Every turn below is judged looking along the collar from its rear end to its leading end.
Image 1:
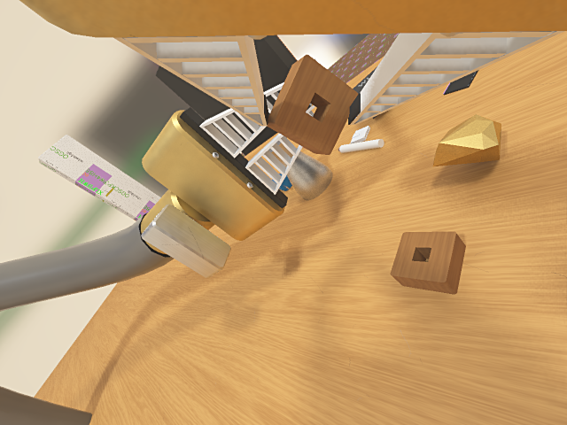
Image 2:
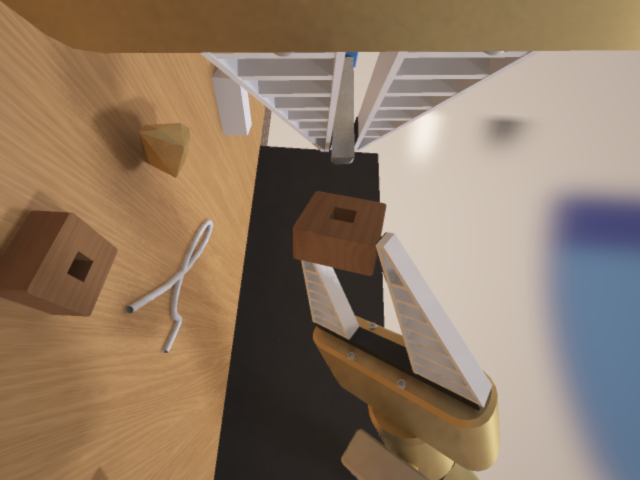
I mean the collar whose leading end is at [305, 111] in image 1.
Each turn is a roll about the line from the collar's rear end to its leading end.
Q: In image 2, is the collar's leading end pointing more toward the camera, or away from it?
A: toward

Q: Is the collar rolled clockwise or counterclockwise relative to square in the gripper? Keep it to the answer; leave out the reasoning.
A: clockwise
